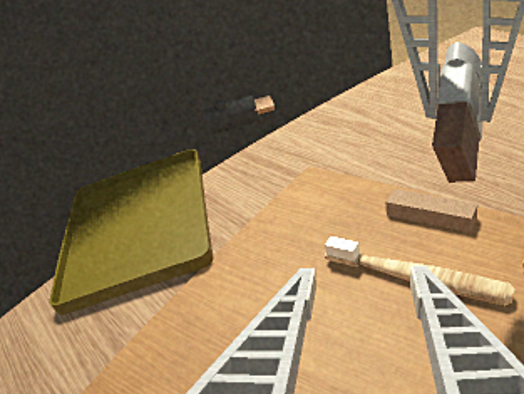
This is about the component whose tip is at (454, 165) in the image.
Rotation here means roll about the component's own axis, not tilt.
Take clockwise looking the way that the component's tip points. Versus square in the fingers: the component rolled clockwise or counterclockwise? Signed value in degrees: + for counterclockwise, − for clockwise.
-11

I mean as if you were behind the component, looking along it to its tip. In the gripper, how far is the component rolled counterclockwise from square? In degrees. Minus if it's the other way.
-11

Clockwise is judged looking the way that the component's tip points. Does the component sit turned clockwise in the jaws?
yes
